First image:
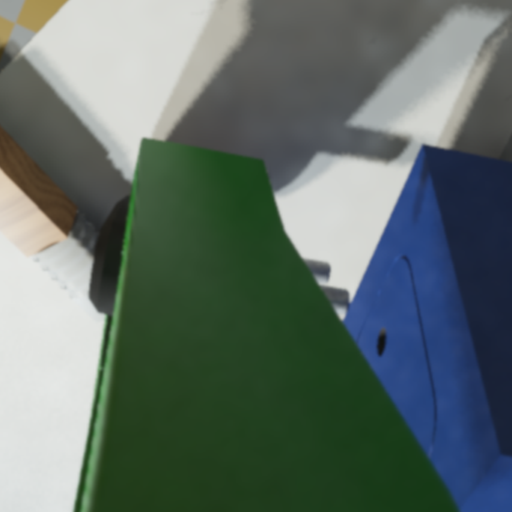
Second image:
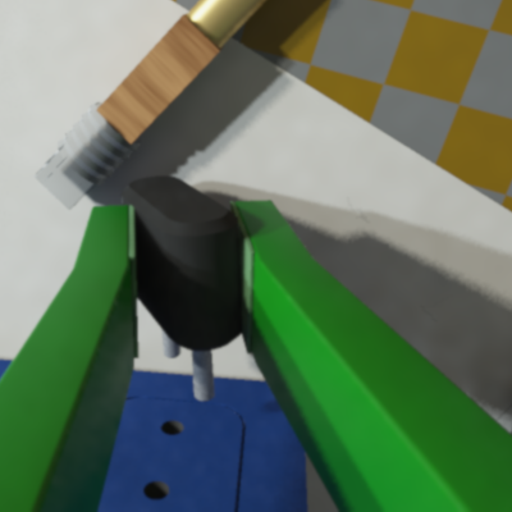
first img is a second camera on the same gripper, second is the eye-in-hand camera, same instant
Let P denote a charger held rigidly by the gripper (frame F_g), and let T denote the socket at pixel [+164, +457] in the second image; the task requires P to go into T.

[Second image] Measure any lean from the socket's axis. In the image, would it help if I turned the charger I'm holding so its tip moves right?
No

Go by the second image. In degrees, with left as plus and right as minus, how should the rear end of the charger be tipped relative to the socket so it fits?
-2°

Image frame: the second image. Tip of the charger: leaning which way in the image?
Right

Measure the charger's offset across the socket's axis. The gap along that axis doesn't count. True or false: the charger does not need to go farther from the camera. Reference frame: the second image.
True

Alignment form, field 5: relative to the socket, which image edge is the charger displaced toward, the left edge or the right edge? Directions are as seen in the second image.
Right edge

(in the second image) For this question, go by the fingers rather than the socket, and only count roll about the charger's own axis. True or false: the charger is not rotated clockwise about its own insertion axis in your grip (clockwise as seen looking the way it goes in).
True

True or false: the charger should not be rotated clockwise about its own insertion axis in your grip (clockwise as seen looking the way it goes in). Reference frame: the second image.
False

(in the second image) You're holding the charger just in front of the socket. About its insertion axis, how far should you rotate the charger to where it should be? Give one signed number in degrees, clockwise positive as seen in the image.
+31°
